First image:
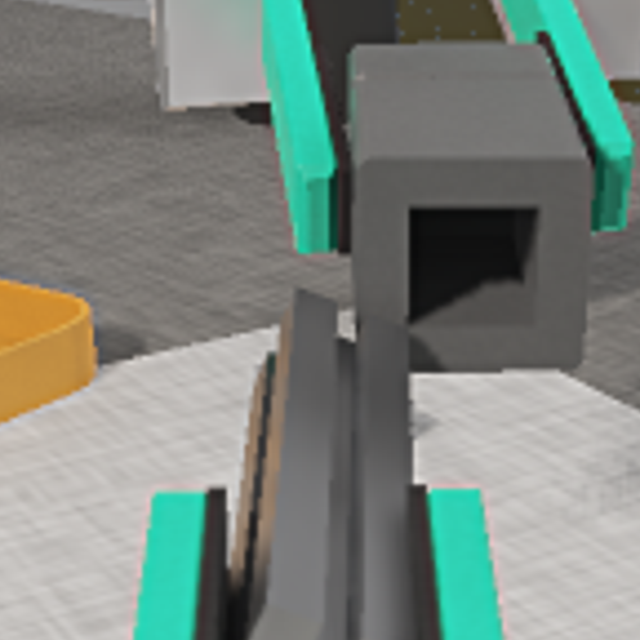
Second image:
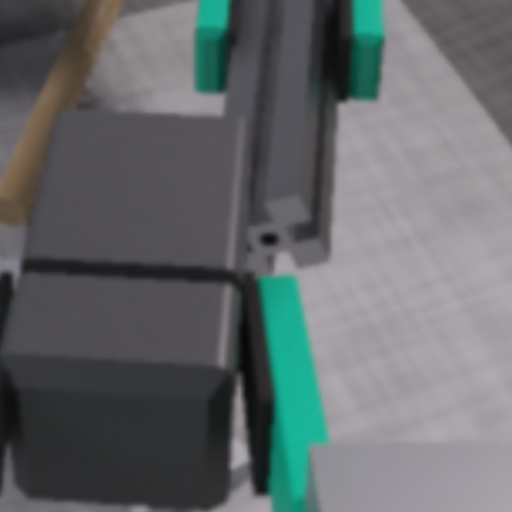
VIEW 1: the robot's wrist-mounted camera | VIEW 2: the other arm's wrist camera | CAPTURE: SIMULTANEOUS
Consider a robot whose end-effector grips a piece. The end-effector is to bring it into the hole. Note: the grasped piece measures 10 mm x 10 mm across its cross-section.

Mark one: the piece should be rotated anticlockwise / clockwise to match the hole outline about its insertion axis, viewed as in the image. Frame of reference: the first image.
anticlockwise

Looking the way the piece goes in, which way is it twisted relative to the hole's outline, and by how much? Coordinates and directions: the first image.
Clockwise, 22°

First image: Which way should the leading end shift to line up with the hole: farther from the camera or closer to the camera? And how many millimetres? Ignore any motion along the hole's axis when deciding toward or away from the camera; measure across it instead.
6.3 mm closer

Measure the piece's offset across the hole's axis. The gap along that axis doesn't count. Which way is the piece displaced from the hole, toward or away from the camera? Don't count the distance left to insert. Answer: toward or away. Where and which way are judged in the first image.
away

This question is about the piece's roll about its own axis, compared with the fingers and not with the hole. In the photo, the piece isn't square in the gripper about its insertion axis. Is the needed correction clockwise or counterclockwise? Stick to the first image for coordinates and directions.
Counterclockwise

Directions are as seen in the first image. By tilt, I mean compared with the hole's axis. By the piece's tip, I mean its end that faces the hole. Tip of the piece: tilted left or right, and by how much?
Right by 2°

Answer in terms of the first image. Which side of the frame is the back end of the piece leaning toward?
Left
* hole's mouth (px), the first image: (473, 267)
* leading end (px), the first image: (330, 357)
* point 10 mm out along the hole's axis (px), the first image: (482, 317)
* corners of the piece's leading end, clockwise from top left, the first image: (296, 286), (408, 328), (363, 427), (252, 387)
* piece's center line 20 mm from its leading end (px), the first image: (324, 473)
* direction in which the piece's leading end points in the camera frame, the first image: [0.03, -0.40, 0.91]
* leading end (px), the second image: (269, 239)
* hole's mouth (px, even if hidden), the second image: (153, 187)
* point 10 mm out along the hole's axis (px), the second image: (162, 125)
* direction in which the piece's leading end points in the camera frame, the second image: [-0.14, 0.64, -0.75]
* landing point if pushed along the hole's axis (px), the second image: (268, 247)
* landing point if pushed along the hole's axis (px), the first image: (330, 351)

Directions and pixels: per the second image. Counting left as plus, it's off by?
-12.3 mm
